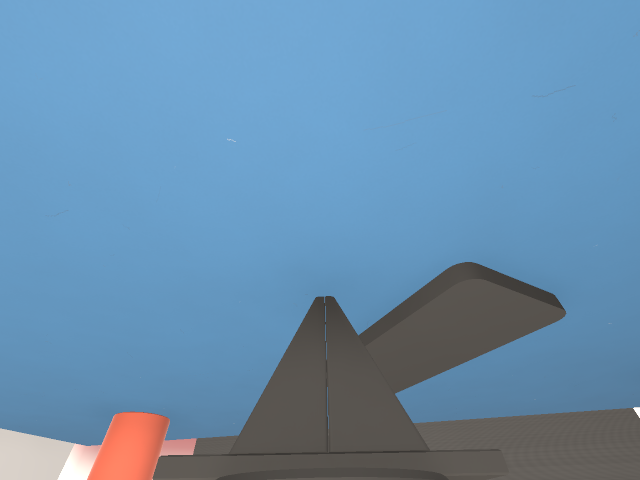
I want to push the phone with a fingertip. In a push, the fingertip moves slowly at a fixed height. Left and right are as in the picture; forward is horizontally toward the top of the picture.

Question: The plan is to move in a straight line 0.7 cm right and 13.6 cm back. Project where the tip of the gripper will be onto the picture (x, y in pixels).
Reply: [331, 390]

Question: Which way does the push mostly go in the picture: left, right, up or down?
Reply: down

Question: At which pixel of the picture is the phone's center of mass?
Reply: [413, 349]

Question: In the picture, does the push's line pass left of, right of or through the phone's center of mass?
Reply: Left of it

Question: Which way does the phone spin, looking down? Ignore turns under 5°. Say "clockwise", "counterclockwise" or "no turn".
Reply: counterclockwise
